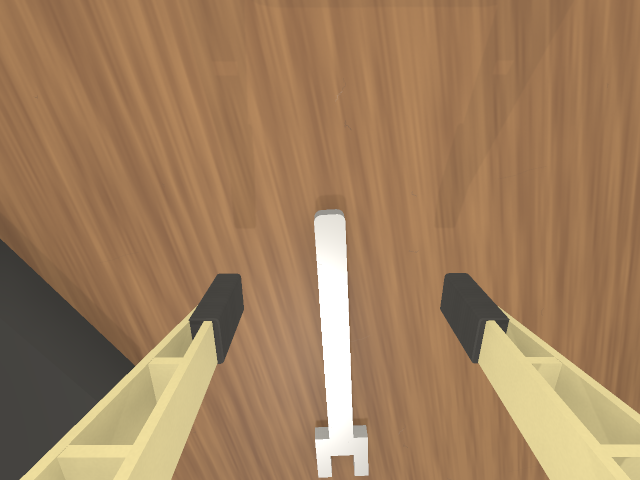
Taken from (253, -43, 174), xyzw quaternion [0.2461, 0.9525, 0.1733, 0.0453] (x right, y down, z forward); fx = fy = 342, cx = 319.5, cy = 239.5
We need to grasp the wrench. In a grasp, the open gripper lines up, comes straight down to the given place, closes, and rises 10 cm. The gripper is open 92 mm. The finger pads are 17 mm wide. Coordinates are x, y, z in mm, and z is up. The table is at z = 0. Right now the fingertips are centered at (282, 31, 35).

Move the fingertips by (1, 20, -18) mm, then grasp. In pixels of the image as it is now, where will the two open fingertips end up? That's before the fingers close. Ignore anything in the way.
(268, 306) and (442, 305)

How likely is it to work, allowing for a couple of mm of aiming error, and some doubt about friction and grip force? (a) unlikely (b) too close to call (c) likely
a
